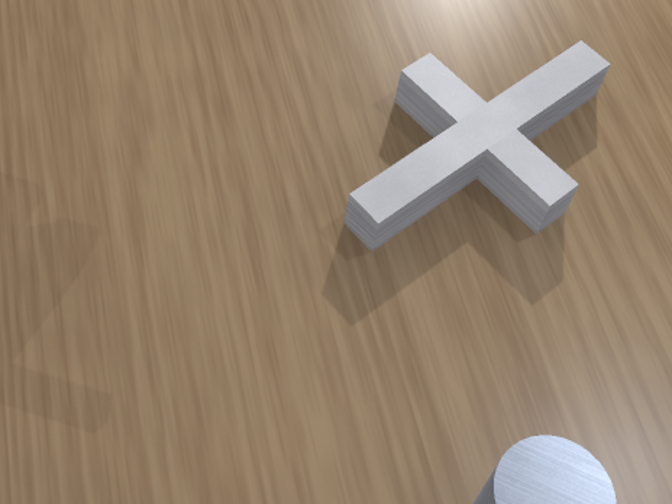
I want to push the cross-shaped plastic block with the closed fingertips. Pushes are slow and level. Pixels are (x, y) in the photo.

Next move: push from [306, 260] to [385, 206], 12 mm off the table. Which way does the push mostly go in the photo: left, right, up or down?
right

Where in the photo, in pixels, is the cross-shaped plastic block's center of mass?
[481, 140]

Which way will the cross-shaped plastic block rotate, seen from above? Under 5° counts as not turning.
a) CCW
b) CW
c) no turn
c
